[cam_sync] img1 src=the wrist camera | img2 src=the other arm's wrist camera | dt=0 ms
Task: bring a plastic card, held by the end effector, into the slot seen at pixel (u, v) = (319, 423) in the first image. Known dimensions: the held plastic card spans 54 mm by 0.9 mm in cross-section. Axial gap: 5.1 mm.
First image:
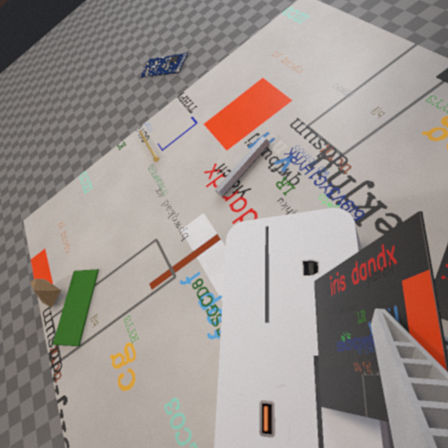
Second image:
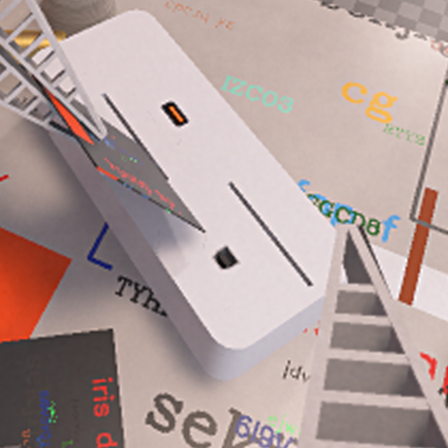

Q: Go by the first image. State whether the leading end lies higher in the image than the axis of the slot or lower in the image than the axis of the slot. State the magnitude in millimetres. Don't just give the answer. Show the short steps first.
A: Leading end at [318, 340], slot at [319, 423]
Gap along the axis ≈ 5.1 mm
Pushed straight in, it lands at [320, 343]
Its miss has a component of 80.2 px toward the top of the picture
Scale that way ≈ 2.47 px/mm
Offset = 80.2 / 2.47 = 32.5 mm
Final answer: higher, 32.5 mm
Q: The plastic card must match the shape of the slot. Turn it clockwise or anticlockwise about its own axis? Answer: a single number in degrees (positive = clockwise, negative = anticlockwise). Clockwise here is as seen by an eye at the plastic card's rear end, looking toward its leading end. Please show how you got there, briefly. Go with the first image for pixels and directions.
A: Across its leading end, its midline runs from [314, 284] to [321, 403]
Matched to the slot, that would run from [315, 284] to [321, 403]
So it's rolled about 0°
Final answer: 0
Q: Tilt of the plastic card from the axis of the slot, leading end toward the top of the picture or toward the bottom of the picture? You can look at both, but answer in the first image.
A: up
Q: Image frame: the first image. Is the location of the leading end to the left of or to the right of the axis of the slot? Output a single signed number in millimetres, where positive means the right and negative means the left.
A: 6.6
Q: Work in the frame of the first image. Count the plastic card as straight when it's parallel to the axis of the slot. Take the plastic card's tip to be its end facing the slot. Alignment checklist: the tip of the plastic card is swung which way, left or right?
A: left
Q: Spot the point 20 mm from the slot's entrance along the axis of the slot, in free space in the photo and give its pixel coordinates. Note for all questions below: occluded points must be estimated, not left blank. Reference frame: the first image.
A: [309, 419]
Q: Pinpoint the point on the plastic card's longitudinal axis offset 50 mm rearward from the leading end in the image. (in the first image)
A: [370, 328]
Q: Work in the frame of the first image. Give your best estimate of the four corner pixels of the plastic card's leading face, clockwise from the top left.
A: [313, 284], [315, 284], [322, 403], [320, 403]
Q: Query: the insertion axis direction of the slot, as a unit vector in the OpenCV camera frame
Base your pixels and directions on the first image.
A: [0.48, 0.47, 0.74]
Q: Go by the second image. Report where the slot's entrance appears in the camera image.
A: [133, 135]
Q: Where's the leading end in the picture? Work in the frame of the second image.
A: [170, 186]
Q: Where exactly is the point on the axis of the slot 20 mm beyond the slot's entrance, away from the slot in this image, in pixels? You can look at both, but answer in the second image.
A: [134, 110]
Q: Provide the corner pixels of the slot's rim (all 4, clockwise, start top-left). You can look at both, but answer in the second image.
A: [101, 94], [105, 92], [169, 179], [165, 181]
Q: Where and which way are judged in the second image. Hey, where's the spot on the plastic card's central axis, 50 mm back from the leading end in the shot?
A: [112, 148]
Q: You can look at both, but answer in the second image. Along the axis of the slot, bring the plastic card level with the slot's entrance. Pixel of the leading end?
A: [169, 192]
